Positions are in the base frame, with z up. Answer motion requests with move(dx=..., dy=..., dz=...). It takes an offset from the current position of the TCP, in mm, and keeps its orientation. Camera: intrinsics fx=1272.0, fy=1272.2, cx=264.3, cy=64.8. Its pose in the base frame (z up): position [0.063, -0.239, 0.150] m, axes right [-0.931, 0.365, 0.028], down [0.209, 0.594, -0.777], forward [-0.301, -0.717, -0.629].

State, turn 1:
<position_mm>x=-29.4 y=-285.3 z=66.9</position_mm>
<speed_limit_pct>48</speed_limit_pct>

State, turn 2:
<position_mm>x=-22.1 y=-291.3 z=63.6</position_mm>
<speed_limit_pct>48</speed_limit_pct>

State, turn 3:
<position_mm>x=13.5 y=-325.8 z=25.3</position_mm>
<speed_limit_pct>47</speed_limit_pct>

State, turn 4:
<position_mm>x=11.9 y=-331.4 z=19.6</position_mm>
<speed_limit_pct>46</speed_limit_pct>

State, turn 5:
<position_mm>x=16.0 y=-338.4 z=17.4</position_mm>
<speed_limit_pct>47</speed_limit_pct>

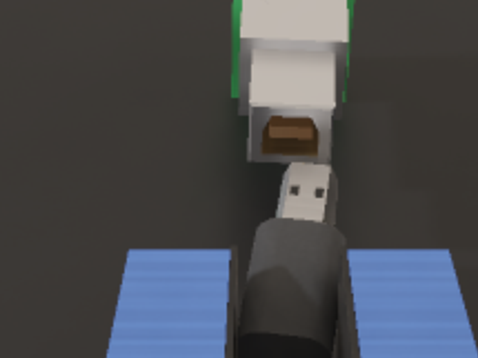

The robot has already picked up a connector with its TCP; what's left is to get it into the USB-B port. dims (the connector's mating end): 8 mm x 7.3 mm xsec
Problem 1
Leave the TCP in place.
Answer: move(dx=0.0, dy=0.0, dz=0.0)
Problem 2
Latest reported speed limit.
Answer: 47%
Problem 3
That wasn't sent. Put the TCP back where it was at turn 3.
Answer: move(dx=-2.5, dy=12.6, dz=7.9)
